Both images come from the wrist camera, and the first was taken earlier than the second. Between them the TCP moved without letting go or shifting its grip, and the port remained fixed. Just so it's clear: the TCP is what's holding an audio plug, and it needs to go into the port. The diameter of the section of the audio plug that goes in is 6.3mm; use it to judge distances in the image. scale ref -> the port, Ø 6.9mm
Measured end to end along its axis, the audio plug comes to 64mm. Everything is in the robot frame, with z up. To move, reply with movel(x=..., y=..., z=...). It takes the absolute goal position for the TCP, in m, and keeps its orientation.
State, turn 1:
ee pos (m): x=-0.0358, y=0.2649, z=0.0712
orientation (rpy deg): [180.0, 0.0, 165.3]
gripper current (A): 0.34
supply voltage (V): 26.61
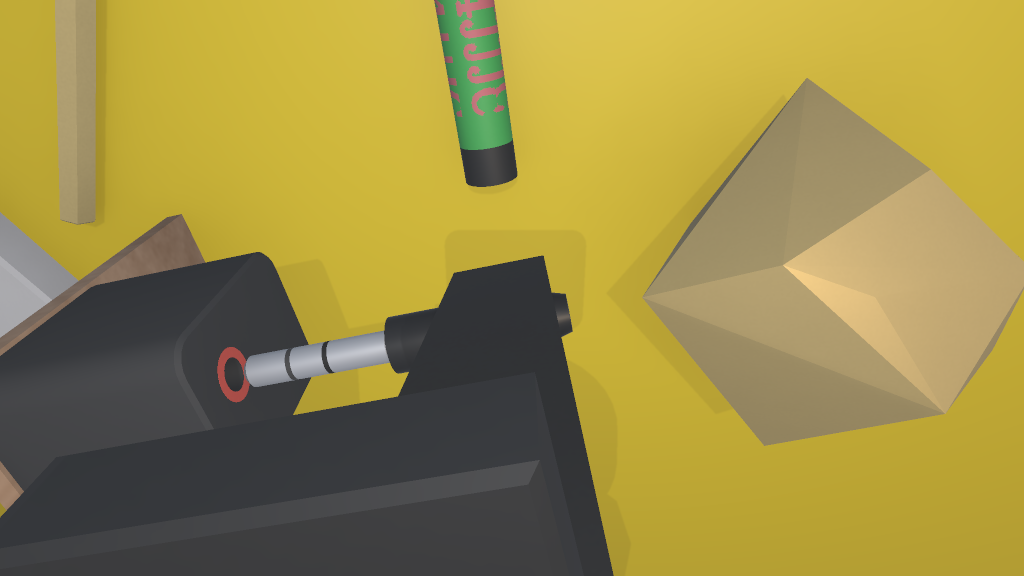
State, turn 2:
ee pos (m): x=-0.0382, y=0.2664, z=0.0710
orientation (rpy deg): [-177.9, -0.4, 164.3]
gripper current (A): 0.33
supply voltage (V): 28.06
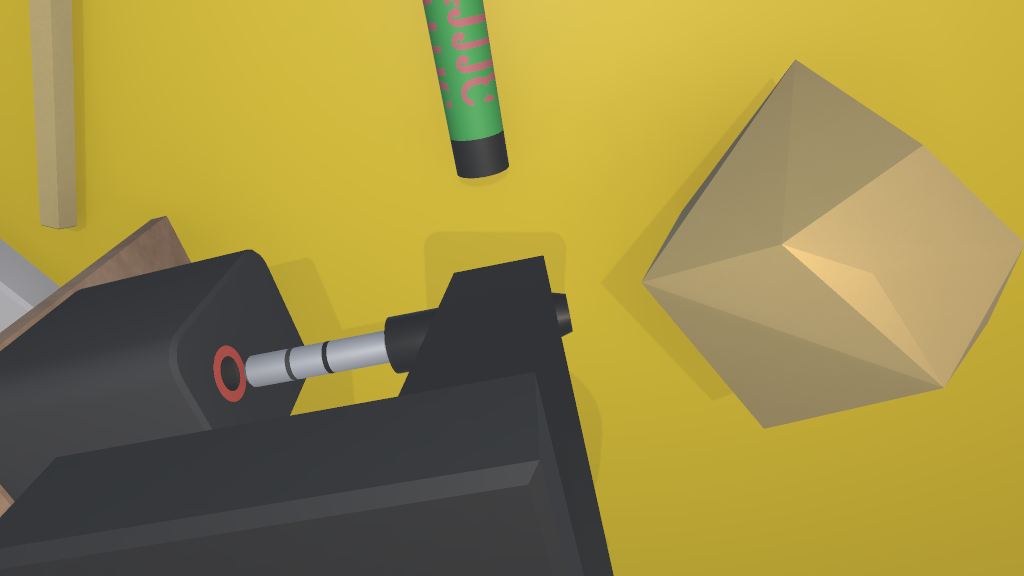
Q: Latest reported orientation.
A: [-177.9, -0.4, 164.3]
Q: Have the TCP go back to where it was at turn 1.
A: movel(x=-0.0358, y=0.2649, z=0.0712)
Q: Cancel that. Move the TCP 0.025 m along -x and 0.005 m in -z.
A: movel(x=-0.0632, y=0.2664, z=0.0660)
